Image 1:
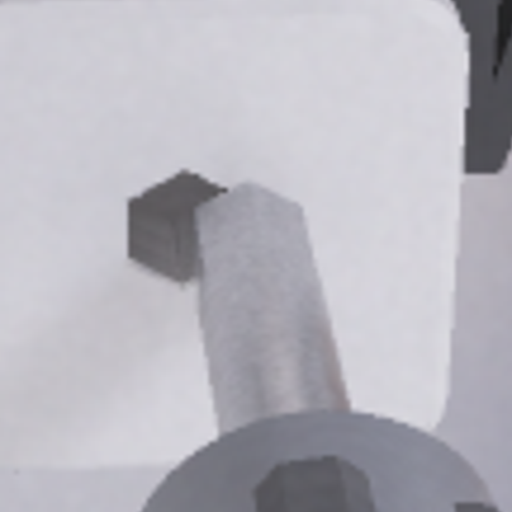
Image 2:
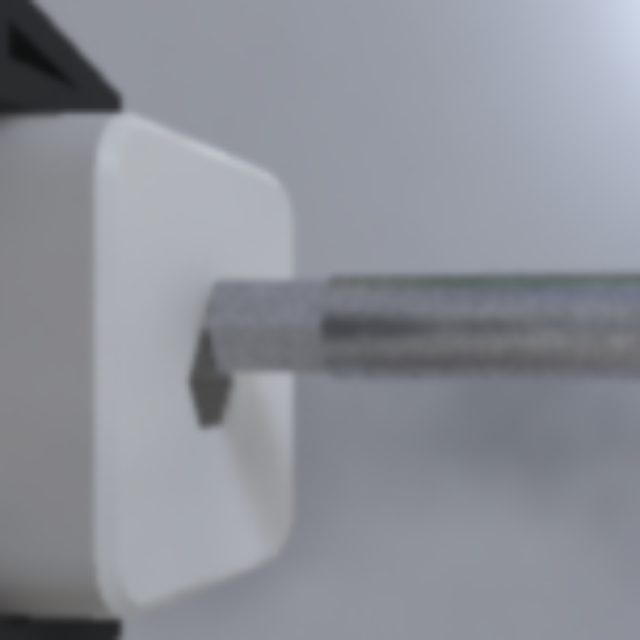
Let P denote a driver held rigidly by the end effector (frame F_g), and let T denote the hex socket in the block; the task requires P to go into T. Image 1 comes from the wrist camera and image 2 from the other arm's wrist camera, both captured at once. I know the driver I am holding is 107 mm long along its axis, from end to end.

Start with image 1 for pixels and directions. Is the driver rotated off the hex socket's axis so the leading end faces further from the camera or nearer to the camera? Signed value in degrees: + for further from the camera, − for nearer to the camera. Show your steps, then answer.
Leading end at (246,230)
30 mm back along its center line: (291,456)
If it were straight, that would be at (292,439)
The difference has a component of 16.5 px further from the camera
At about 13.03 px/mm, that's 16.5 / 13.03 = 1.3 mm
Its back end leans asin(1.3 / 30) = 2° that way, so its leading end points nearer to the camera
So: -2
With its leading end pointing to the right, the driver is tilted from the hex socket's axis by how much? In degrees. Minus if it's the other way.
1
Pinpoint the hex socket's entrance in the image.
(183,230)
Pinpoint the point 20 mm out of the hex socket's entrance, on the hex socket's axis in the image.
(208,364)
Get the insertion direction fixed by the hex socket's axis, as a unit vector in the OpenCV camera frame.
[-0.02, -0.52, 0.86]
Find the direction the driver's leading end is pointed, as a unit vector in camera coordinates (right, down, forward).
[-0.02, -0.55, 0.83]
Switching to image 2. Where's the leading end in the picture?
(220,327)
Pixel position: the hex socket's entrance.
(213,380)
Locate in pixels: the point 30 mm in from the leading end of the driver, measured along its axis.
(574,326)
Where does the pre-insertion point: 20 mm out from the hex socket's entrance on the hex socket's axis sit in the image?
(443,380)
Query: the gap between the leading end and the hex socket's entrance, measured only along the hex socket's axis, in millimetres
0.7 mm
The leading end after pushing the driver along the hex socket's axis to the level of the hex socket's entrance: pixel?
(212,327)
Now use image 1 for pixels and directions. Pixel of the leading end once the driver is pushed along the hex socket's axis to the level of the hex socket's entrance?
(245,225)
